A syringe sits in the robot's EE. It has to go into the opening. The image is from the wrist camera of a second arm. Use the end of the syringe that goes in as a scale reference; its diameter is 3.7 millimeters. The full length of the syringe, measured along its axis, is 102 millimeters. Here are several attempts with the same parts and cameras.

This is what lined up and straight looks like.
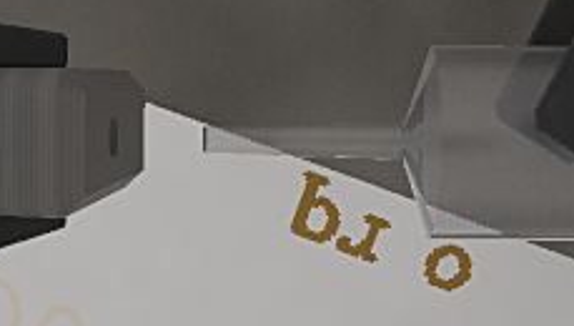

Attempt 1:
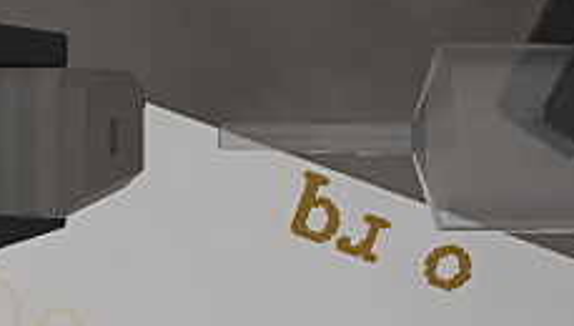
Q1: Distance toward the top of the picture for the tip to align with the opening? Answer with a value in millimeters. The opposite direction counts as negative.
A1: -0.3
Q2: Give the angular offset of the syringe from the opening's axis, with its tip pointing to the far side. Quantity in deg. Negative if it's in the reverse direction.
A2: -3

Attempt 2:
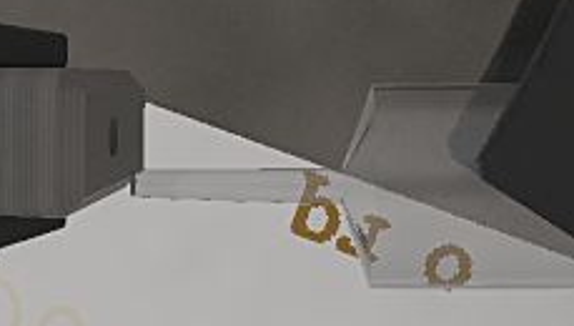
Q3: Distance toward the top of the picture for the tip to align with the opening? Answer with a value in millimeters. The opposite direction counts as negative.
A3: +4.9
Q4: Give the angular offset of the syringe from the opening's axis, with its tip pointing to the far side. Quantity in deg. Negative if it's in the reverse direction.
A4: 0

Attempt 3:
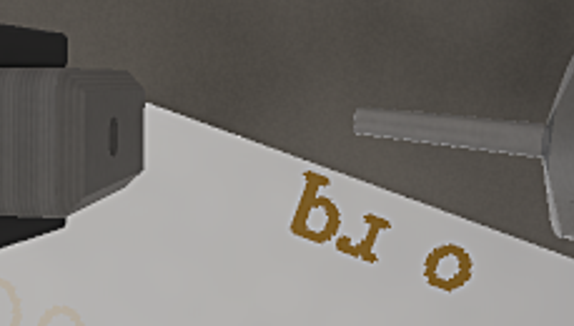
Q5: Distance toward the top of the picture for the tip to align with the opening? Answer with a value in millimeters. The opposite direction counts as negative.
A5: -2.3

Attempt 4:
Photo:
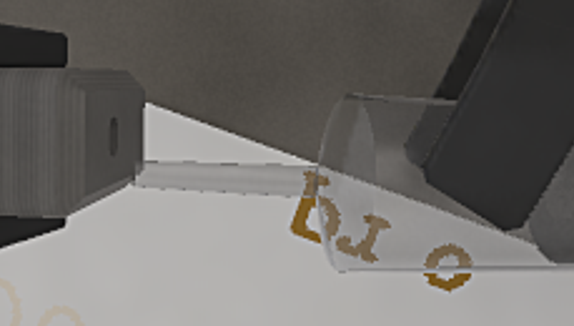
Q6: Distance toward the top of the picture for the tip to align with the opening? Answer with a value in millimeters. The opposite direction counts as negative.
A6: +4.0
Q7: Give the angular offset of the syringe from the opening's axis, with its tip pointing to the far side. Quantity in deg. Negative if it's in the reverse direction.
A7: -19

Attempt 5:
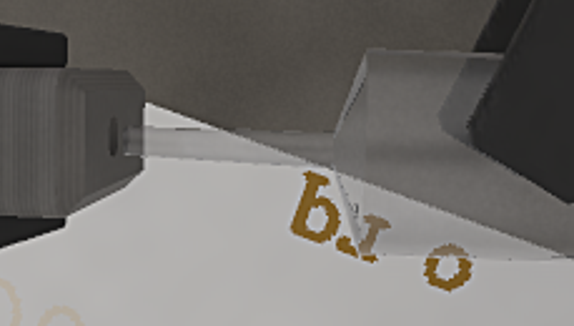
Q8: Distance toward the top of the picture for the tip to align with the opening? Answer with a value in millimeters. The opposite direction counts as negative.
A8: +0.4
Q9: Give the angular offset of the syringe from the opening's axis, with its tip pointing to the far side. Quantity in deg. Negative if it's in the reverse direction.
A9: 0

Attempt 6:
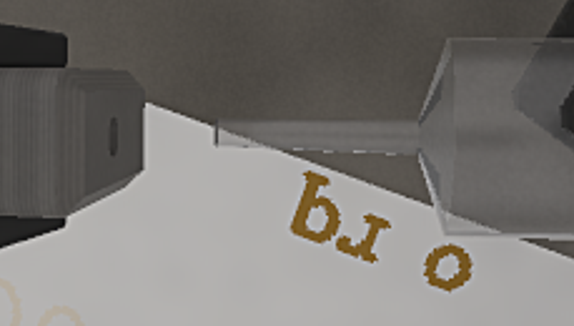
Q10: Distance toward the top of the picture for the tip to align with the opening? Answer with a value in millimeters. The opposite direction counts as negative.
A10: -0.7
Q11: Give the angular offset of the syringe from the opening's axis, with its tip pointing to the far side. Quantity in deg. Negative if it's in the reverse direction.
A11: +2

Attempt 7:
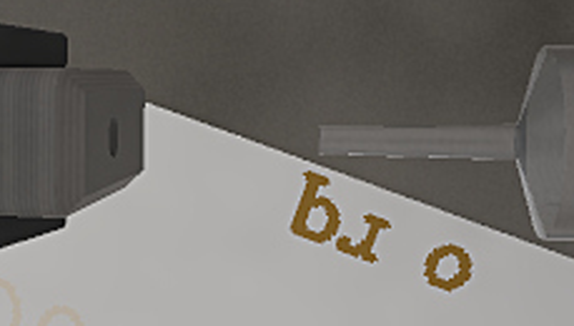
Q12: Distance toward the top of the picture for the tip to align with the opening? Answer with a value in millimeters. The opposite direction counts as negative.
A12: -0.1
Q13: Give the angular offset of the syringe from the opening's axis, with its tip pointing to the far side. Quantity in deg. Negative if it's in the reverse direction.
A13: 0
